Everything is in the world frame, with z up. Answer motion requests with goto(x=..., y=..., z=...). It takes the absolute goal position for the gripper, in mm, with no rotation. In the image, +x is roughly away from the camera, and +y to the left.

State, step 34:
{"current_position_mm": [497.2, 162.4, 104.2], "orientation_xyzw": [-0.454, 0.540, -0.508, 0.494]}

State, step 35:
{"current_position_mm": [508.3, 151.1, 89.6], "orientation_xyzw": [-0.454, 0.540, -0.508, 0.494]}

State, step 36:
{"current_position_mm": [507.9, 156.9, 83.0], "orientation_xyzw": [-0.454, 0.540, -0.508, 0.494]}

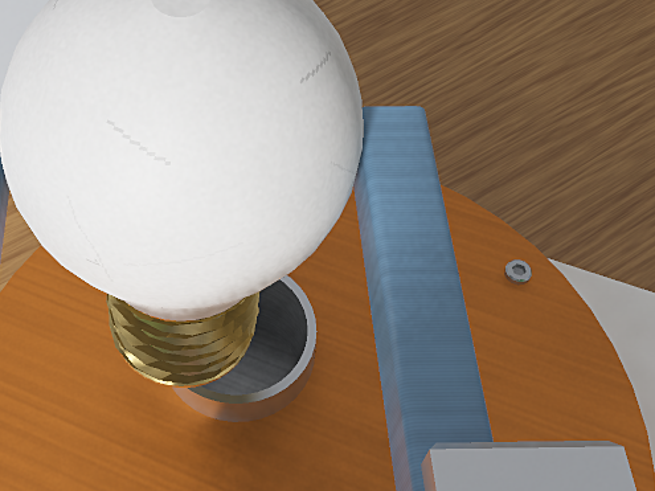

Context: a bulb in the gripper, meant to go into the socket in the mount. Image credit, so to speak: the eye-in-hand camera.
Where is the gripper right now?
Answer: [507.9, 156.9, 83.0]
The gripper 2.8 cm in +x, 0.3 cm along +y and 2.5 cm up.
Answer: goto(x=535.9, y=159.9, z=108.0)
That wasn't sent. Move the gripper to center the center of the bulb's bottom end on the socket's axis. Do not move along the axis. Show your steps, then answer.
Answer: Now at [507.9, 156.9, 83.0]
Move by [4.7, -9.8, 0.0]
x: 507.9 + 4.7 = 512.6
y: 156.9 - 9.8 = 147.1
z: 83.0 + 0.0 = 83.0
=> goto(x=512.6, y=147.1, z=83.0)
